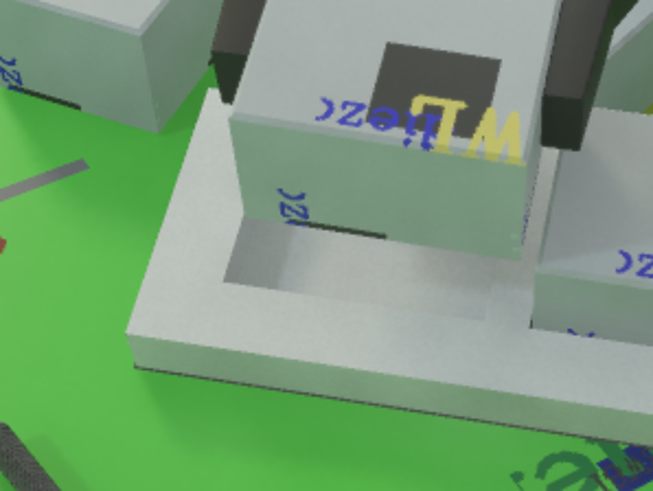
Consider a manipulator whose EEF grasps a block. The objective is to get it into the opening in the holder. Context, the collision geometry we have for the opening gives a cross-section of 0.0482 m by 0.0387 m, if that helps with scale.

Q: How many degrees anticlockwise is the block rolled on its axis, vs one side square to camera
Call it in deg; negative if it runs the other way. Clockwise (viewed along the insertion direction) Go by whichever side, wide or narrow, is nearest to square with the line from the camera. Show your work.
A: Across its leading end, its midline runs from (276, 136) to (532, 176)
Square to the camera, that would run from (272, 158) to (533, 154)
So it's rolled about 13° clockwise
=> -13

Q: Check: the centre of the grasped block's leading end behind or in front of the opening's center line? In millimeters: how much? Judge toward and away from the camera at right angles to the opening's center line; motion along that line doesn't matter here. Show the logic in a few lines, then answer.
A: Leading end at (403, 156), opening at (374, 216)
Gap along the axis ≈ 18.5 mm
Pushed straight in, it lands at (407, 221)
Its miss has a component of 7.2 px toward the viewer
Scale that way ≈ 4.32 px/mm
Offset = 7.2 / 4.32 = 1.7 mm
=> in front, 1.7 mm

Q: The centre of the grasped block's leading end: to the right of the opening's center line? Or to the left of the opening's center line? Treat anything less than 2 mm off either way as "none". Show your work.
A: Leading end at (403, 156), opening at (374, 216)
Gap along the axis ≈ 18.5 mm
Pushed straight in, it lands at (407, 221)
Its miss has a component of 32.6 px to the right
Scale that way ≈ 5.39 px/mm
Offset = 32.6 / 5.39 = 6.0 mm
=> right

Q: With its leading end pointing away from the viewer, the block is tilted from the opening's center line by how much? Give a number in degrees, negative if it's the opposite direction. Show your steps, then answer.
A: If it were straight, the block would be seen about 40° from end-on
It's seen about 40° from end-on
Its back end leans 40 - 40 = 0°
=> 0

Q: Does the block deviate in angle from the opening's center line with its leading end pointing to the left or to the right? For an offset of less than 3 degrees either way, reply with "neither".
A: neither

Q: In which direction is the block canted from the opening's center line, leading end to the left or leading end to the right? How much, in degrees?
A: left, 1 degree

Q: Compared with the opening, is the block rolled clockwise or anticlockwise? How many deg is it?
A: 0 degrees
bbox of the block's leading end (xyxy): [251, 60, 548, 259]
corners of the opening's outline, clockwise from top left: (273, 119), (519, 154), (484, 321), (222, 282)
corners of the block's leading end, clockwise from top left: (300, 60), (548, 98), (515, 259), (251, 217)
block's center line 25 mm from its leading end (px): (401, 55)
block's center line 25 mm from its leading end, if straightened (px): (397, 54)
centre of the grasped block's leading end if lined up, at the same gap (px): (368, 151)
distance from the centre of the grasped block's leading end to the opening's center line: 6.3 mm
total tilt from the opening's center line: 1 degree
